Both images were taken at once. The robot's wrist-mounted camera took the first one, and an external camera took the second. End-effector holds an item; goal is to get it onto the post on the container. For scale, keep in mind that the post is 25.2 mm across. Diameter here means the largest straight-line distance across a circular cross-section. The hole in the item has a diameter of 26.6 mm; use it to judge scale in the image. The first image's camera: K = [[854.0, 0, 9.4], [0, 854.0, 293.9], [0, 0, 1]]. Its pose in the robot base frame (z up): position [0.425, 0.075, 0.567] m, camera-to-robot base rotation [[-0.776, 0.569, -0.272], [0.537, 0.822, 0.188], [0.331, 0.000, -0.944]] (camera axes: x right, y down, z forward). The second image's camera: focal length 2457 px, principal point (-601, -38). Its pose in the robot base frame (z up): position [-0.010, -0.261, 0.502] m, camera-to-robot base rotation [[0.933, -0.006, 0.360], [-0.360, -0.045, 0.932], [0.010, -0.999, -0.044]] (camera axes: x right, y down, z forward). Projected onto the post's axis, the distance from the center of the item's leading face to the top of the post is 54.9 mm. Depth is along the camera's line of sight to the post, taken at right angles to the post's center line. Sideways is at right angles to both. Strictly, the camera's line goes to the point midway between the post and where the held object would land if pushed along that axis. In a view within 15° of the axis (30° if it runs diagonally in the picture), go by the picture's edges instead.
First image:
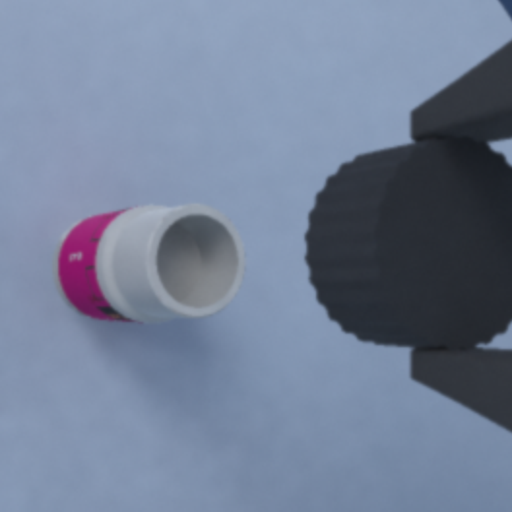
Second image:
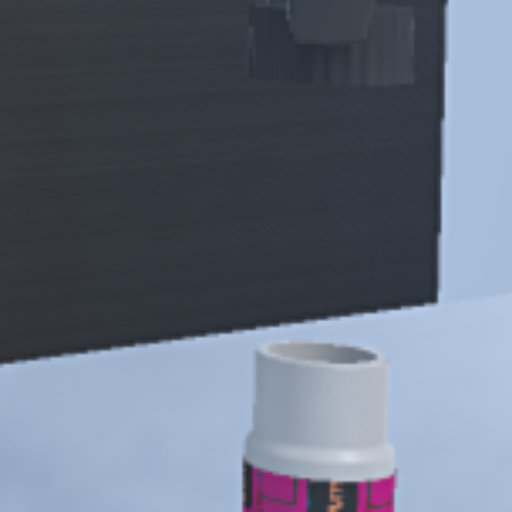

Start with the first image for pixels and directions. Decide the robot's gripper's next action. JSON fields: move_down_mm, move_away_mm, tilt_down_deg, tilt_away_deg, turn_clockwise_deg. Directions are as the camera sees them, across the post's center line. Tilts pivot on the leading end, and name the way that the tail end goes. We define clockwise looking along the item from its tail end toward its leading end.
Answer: {"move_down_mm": 0.0, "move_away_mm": 0.0, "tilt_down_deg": 0, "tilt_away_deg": 0, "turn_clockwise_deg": 0}
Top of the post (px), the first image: (198, 261)
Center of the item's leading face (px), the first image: (384, 248)
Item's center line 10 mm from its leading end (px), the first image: (435, 244)
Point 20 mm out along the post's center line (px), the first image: (252, 257)
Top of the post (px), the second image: (321, 352)
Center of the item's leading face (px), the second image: (329, 78)
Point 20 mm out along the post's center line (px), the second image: (324, 253)
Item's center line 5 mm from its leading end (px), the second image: (329, 53)
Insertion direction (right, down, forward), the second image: [-0.01, 1.00, 0.04]
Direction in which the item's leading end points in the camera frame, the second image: [-0.01, 1.00, 0.04]
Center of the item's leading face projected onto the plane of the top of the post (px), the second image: (321, 352)
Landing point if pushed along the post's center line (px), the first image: (198, 261)
